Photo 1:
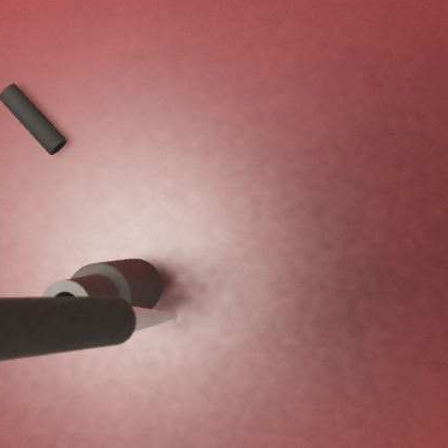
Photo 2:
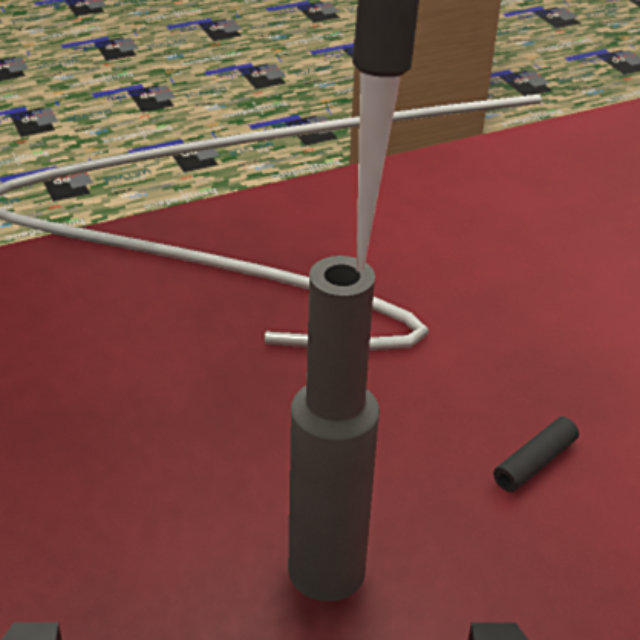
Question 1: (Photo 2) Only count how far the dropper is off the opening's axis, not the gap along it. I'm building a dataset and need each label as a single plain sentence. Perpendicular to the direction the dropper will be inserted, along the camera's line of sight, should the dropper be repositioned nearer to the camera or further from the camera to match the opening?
It should be repositioned further from the camera.
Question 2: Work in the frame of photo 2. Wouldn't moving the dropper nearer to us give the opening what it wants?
No
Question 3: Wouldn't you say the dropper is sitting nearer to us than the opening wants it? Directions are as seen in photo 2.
Yes
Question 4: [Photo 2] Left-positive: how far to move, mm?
3.4 mm
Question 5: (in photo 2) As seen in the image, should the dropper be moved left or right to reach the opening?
Left
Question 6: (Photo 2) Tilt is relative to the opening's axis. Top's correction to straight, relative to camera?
11° toward the camera.
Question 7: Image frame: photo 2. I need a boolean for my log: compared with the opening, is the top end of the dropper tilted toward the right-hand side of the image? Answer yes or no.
yes
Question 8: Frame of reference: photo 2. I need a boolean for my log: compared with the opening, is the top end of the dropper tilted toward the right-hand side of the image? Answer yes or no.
yes
